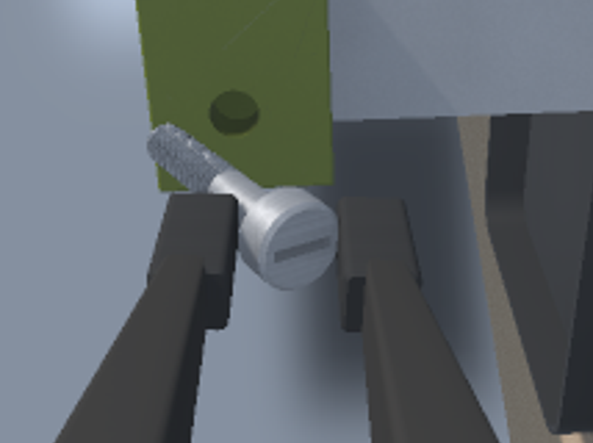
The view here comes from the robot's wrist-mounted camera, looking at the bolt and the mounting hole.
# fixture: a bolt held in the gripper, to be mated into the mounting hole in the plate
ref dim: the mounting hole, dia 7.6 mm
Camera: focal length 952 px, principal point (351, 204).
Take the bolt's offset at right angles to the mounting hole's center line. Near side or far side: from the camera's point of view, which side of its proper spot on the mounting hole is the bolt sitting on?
Far side

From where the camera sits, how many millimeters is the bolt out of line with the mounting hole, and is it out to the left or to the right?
8.7 mm, to the left

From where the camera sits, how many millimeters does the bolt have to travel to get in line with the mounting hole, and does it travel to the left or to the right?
8.7 mm, to the right

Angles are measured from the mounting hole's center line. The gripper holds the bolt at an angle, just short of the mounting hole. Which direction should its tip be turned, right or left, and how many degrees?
Right, 32.2 degrees

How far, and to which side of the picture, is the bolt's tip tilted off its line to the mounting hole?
32.2° to the left

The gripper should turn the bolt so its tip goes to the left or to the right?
So the tip goes to the right.
